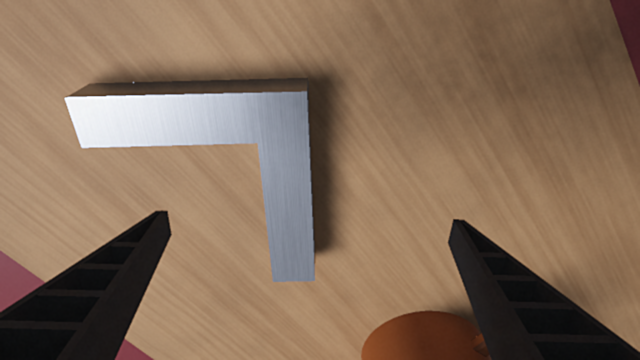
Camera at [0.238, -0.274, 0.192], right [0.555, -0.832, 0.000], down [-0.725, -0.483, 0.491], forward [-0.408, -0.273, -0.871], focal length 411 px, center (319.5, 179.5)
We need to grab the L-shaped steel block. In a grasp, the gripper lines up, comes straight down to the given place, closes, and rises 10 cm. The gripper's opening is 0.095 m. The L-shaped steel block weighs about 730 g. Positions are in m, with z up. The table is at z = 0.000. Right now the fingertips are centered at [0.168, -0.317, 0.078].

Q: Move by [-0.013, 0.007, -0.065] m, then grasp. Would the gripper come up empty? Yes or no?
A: No

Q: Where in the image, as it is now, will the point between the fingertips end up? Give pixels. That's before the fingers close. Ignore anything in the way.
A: [286, 160]

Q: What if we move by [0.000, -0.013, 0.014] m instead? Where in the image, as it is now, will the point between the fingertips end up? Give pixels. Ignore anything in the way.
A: [345, 272]

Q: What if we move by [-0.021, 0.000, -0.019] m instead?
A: [283, 233]
